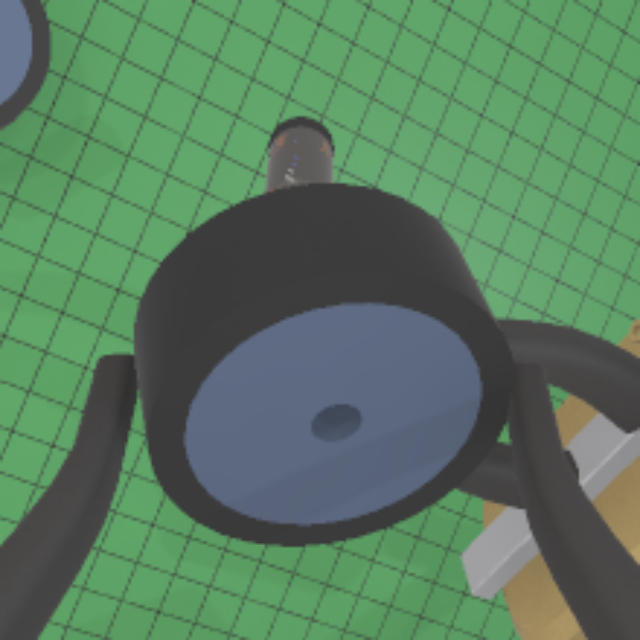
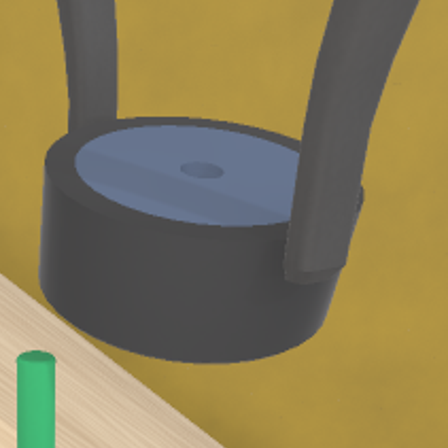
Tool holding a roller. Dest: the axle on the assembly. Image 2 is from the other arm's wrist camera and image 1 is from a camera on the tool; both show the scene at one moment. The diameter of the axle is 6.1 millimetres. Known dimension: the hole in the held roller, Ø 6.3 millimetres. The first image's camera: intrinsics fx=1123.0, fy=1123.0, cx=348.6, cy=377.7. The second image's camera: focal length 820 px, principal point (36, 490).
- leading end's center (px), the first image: (305, 326)
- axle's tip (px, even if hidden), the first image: (284, 428)
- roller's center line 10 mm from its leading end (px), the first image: (321, 376)
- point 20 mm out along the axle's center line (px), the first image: (279, 522)
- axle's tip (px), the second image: (36, 356)
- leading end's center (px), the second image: (180, 286)
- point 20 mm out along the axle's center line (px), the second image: (36, 221)
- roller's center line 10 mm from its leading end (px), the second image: (191, 226)
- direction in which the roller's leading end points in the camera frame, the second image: [-0.05, 0.74, 0.67]
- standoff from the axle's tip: 8.1 mm
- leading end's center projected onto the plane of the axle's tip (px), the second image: (176, 336)
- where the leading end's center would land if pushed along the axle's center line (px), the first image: (306, 292)

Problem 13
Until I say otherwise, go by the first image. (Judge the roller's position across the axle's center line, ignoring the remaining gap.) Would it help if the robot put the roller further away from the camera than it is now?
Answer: Yes

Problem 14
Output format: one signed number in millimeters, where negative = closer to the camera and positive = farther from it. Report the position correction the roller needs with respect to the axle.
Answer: 24.8

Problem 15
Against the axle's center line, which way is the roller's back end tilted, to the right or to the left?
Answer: right

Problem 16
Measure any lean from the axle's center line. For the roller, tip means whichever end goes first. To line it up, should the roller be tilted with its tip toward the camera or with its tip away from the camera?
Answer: Tilt it 4° with its tip away from the camera.

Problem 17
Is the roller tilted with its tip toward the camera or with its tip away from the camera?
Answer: It's tilted 4° with its tip toward the camera.
